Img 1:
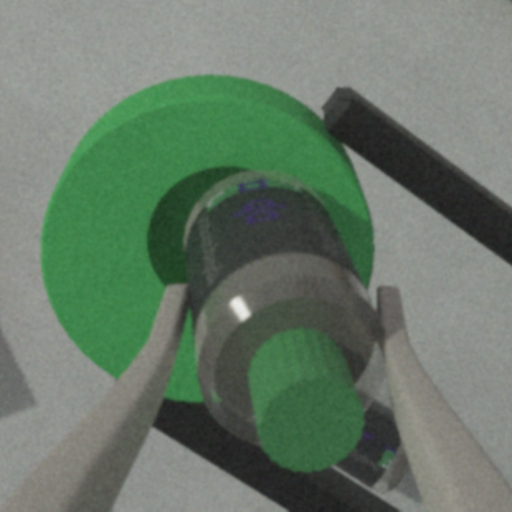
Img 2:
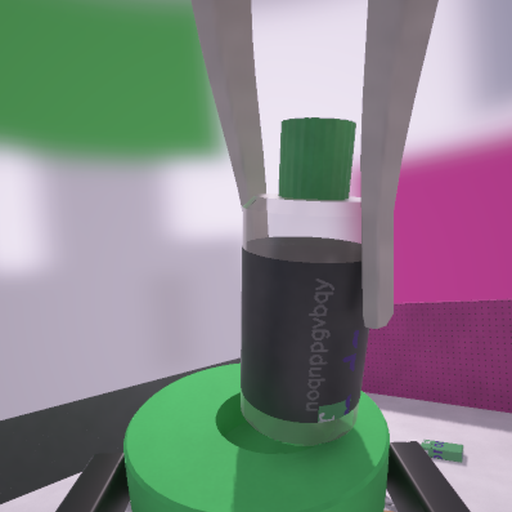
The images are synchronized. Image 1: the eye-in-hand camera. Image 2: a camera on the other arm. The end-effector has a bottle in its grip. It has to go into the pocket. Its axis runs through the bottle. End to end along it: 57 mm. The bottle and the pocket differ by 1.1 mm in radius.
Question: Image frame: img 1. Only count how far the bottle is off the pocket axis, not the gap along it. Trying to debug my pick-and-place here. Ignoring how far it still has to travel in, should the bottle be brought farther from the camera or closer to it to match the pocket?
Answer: Farther

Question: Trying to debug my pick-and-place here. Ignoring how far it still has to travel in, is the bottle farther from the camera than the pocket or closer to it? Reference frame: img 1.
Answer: Closer

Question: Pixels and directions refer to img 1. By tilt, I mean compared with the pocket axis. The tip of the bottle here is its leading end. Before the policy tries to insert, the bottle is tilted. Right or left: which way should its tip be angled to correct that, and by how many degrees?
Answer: Right, 4.9 degrees

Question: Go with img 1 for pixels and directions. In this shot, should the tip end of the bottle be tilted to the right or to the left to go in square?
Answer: It should be tilted to the right.

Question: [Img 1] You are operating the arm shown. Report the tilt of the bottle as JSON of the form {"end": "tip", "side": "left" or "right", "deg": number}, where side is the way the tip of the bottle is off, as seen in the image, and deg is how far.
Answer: {"end": "tip", "side": "left", "deg": 4.9}

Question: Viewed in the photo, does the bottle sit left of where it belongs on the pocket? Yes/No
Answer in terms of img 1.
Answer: No

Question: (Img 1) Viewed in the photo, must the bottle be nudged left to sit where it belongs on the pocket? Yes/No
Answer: Yes

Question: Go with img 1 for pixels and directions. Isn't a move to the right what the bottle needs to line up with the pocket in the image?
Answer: No
